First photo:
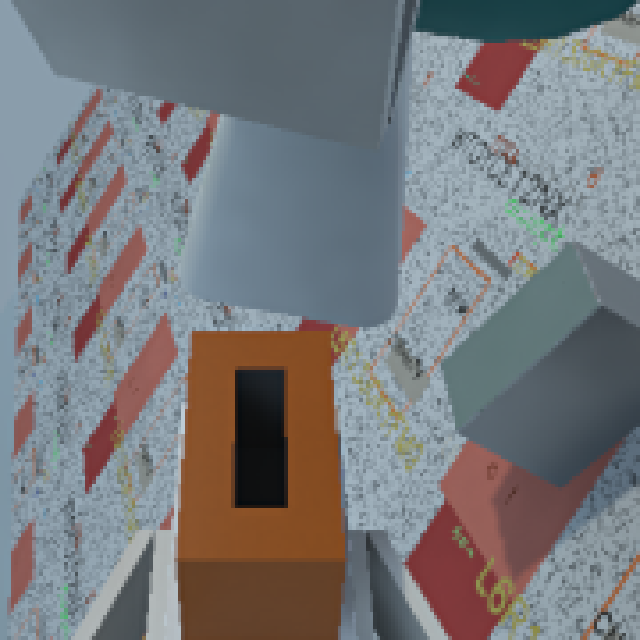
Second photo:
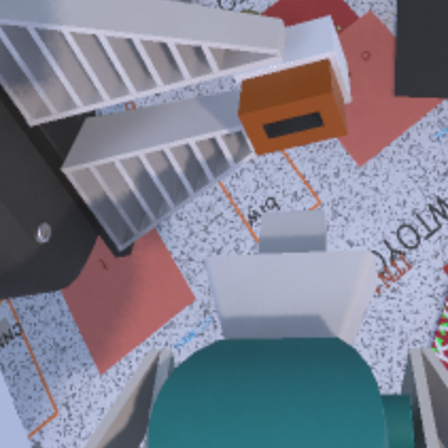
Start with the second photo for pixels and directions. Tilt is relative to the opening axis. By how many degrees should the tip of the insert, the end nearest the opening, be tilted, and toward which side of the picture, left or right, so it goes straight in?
2.7° to the left
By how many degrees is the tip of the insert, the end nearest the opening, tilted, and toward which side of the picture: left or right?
2.7° to the right
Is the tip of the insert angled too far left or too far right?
Too far right
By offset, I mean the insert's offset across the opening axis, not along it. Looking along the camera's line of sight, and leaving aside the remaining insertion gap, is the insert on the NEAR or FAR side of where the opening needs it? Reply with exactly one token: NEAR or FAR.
FAR
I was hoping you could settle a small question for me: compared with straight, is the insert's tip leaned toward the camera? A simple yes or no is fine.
Yes
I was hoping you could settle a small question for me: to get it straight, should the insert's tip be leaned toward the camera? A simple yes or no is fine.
No
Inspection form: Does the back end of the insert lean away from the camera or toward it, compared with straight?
The back end leans 5.5° away from the camera.
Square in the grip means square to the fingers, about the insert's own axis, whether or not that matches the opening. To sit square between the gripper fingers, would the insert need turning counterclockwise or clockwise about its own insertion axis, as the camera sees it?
Clockwise
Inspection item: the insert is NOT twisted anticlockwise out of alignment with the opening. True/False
True
